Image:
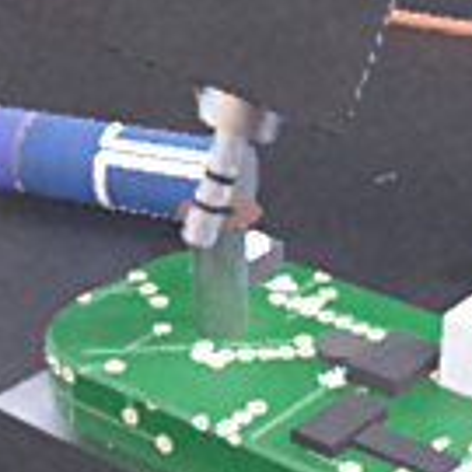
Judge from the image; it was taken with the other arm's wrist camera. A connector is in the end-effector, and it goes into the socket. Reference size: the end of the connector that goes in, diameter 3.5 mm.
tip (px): (196, 242)
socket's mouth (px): (218, 211)
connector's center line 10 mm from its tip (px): (225, 157)
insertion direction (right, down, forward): [0.00, 0.84, 0.55]
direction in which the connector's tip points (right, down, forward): [-0.32, 0.82, 0.48]
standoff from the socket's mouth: 1.9 mm
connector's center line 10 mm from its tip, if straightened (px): (194, 155)
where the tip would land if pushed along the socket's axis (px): (196, 258)

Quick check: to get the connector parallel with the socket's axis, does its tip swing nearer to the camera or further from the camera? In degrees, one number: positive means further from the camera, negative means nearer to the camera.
2.6

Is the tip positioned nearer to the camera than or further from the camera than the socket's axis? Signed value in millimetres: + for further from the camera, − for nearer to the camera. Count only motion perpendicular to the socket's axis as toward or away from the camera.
-12.1

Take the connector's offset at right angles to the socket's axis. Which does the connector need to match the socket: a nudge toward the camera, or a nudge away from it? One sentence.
It needs a nudge away from the camera.
